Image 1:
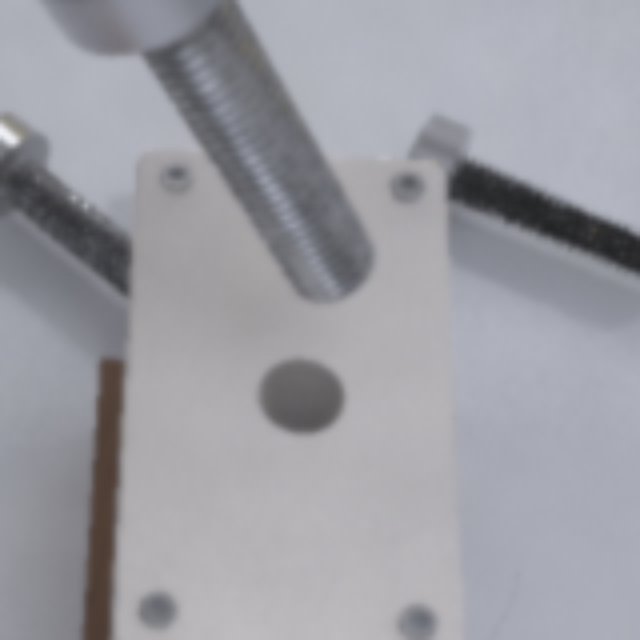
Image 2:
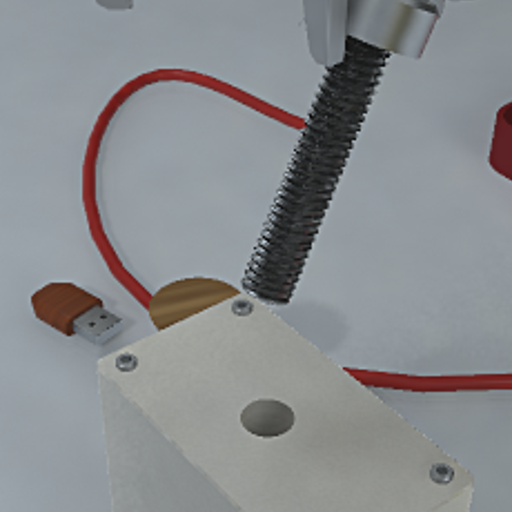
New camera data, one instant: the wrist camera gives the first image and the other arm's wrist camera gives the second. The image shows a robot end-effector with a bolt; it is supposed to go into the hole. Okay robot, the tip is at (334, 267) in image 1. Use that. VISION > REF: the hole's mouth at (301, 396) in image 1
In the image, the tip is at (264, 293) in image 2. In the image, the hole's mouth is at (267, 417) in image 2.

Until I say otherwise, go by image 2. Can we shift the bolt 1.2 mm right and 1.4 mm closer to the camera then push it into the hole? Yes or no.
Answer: No. Tilt the bolt's back end 19 degrees left and 18 degrees closer to the camera, pivoting on its tip. Then make that move, and push it straight in.
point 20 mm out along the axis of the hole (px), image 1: (321, 307)
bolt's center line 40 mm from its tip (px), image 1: (191, 32)
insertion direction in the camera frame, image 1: [0.01, 0.40, 0.91]
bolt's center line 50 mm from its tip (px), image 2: (370, 30)
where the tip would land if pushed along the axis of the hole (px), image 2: (261, 412)
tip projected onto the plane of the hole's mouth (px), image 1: (301, 409)
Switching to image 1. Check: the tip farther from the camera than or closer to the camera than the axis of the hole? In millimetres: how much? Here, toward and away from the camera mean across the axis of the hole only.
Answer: closer, 1.8 mm
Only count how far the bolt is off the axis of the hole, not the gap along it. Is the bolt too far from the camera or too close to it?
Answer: Too close to the camera, by 1.8 mm.
